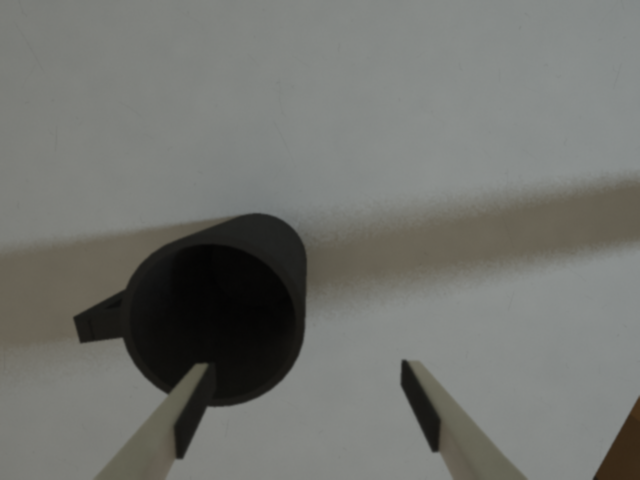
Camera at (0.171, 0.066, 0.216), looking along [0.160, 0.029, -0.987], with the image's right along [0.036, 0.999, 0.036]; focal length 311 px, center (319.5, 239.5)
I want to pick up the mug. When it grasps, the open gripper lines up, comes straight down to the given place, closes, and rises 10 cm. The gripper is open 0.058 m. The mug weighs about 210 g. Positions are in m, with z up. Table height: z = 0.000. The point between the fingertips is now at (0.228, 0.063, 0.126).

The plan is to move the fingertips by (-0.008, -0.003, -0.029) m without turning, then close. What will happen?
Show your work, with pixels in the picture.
Open fingertips: (227, 313) and (371, 312)
Their height above the table: 0.097 m
Way in: clear.
The fingers overlap it by 0.007 m from their tips.
Width at the pads: 0.003 m
Once gripped, the pads press on it head-on.
Weight: about 210 g
Center of mass: (233, 282), 0.039 m horizontally from the middle of where it's gripped
The pads can hold that.
Answer: It's held firmly, and lifts cleanly.
